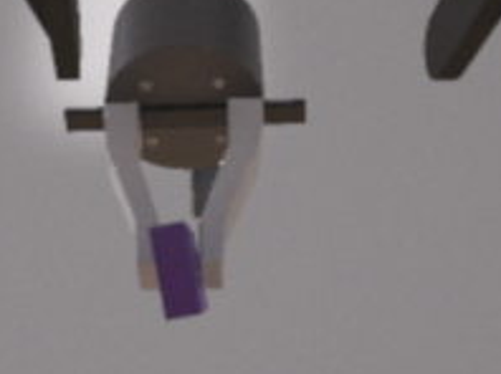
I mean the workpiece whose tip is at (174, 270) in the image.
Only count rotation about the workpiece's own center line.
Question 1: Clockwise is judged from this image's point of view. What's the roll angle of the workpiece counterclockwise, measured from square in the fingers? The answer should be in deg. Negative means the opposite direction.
9

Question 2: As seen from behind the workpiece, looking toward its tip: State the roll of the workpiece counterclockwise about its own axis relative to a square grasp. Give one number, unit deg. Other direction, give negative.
-9

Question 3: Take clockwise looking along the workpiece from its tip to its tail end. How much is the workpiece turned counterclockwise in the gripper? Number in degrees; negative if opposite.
9

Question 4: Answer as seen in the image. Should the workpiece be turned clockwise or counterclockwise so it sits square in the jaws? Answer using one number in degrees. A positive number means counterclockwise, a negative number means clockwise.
-9
